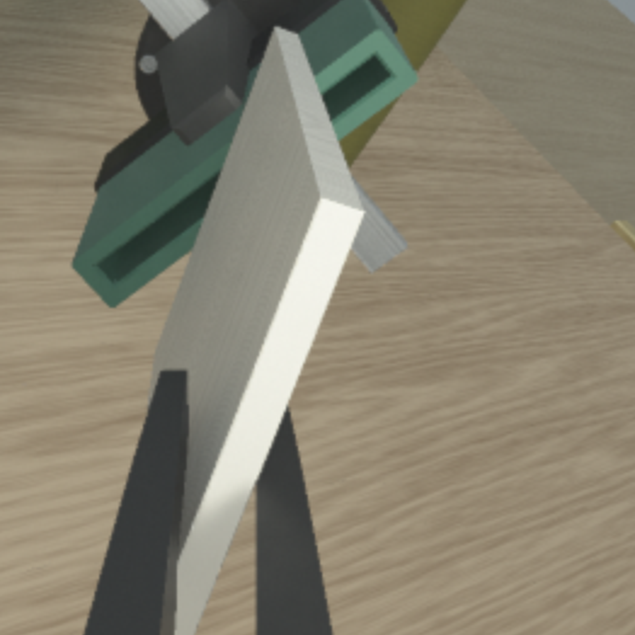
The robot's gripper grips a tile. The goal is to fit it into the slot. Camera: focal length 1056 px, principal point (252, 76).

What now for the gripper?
Swing the tile's rear end 3° away from the viewer, pivoting on its leading end. Turn it 31° clockwise, as seen from its rear end. Move the tile 2.9 mm to the right and 3.0 mm toward the viewer. Then push it straight in.
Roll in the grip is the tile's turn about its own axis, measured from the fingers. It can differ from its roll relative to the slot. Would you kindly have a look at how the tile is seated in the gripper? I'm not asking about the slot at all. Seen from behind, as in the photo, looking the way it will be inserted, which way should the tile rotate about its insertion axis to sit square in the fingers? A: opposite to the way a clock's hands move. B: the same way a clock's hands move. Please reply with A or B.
A
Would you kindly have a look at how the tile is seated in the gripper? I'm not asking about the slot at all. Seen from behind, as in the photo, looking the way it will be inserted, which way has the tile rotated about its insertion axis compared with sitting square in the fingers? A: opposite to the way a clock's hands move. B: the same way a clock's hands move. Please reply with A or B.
B
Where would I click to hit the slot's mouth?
(240, 174)
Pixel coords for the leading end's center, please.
(223, 197)
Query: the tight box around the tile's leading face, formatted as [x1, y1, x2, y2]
[154, 26, 297, 357]
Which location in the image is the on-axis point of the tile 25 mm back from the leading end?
(223, 246)
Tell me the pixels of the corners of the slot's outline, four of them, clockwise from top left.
(96, 267), (375, 55), (392, 76), (113, 286)
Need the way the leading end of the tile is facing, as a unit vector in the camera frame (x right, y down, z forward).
[-0.02, -0.21, 0.98]
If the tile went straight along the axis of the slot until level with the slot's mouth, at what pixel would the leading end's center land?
(224, 187)
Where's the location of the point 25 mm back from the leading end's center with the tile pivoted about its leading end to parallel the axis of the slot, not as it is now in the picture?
(220, 254)
